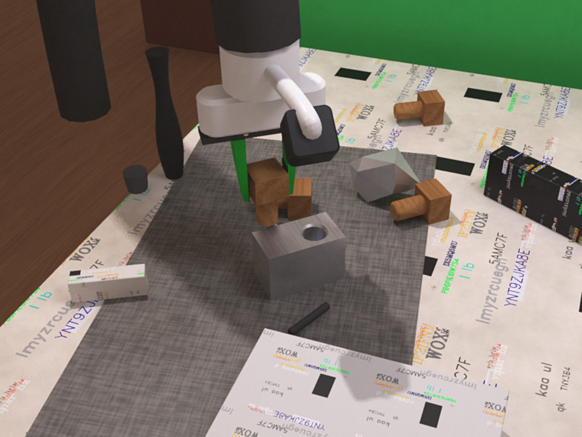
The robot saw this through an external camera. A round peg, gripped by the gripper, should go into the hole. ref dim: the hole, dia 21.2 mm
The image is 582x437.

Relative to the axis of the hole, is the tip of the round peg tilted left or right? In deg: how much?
left, 0.8°
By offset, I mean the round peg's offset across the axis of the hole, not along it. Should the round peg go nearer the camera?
Yes
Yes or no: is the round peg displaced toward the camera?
No
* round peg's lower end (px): (267, 221)
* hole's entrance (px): (314, 232)
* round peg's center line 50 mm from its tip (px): (265, 175)
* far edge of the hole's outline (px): (313, 224)
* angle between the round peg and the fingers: 1.7°
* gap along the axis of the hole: 3.0 mm
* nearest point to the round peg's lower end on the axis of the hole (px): (314, 229)
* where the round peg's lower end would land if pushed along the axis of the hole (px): (267, 224)
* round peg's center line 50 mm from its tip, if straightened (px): (264, 175)
